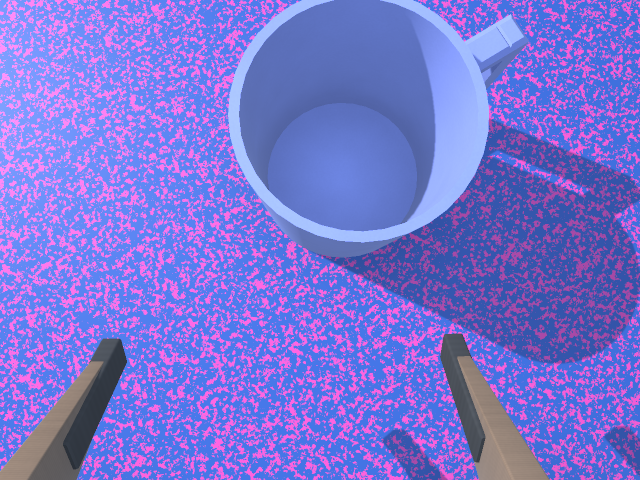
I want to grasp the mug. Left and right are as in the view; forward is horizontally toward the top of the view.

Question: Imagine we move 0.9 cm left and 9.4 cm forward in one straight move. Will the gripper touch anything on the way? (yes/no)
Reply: yes
